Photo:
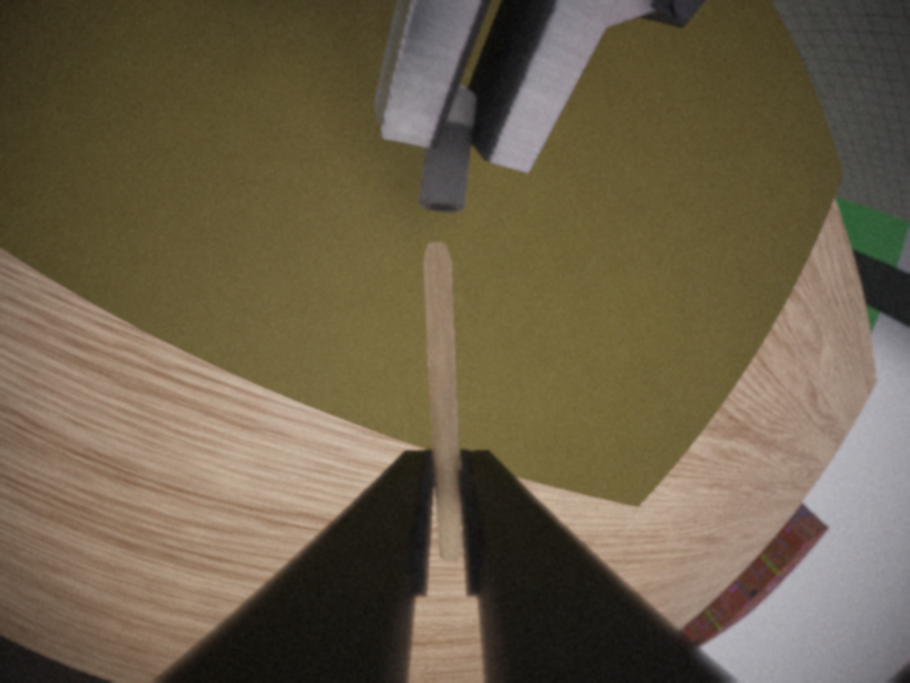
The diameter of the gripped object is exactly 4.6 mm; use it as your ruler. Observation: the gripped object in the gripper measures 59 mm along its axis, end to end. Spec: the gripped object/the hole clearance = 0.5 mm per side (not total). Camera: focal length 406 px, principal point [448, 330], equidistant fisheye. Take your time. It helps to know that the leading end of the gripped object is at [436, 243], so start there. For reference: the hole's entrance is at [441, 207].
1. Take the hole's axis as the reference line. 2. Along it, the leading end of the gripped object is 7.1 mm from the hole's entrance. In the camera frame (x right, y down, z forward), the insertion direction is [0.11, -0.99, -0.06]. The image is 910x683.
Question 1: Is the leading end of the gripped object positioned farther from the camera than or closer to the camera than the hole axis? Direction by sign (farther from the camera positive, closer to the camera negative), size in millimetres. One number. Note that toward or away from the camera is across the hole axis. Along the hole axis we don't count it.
-3.0
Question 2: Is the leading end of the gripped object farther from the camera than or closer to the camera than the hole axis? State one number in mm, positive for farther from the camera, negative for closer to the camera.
-3.0
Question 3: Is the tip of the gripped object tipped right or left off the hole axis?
Left
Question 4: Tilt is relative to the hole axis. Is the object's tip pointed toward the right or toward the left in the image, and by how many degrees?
Toward the left, 9°
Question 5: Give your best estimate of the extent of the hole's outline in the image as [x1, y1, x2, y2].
[425, 203, 456, 211]
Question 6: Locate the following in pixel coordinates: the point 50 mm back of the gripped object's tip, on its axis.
[448, 517]
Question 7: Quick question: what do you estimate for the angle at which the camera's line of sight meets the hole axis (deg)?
77 deg
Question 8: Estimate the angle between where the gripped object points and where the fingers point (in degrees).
90 deg
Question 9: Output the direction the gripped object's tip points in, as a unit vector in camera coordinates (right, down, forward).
[-0.04, -1.00, -0.07]
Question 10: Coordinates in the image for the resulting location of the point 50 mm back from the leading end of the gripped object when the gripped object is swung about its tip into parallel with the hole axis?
[409, 515]
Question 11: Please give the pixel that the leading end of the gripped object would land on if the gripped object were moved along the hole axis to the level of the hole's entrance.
[441, 203]
